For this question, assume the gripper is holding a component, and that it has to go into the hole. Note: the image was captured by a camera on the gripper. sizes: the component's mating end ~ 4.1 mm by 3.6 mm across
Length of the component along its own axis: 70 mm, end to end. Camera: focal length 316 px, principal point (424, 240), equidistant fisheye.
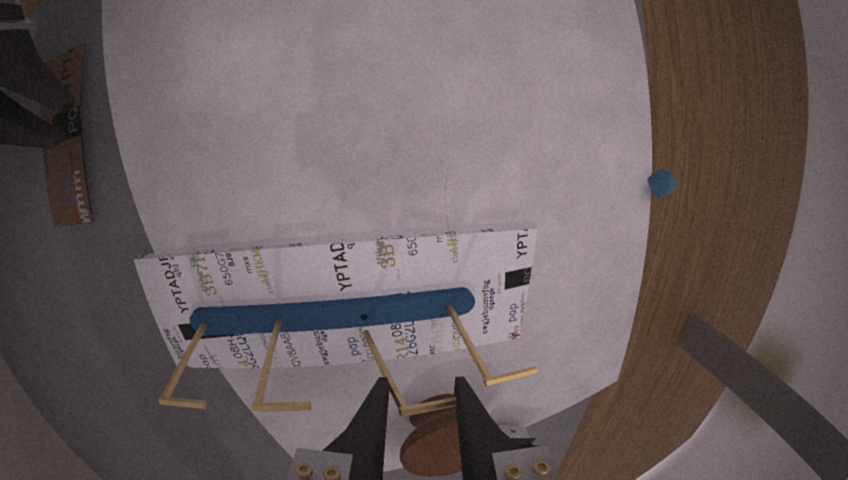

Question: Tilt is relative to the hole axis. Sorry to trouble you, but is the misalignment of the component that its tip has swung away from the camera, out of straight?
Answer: Yes
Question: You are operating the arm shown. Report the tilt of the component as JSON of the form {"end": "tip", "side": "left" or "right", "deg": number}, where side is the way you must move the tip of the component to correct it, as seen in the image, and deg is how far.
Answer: {"end": "tip", "side": "right", "deg": 10}
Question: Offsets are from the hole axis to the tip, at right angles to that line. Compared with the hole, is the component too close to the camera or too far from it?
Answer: Too far
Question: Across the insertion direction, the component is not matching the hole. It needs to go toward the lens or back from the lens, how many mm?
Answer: Toward the lens, 9 mm.
